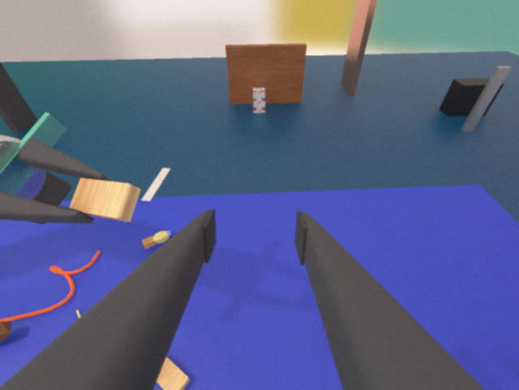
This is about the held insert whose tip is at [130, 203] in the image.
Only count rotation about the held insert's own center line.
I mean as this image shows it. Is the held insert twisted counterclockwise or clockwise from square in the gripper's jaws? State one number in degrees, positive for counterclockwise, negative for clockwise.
11
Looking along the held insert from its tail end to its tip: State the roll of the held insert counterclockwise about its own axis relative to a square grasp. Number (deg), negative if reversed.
-11
